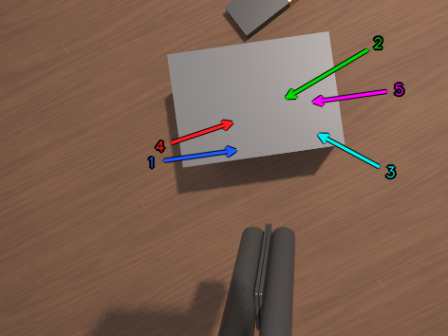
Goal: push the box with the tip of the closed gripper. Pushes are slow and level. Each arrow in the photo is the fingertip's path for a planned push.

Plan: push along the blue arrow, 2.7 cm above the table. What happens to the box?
It slides, and turns counterclockwise by about 15° (seen from above).
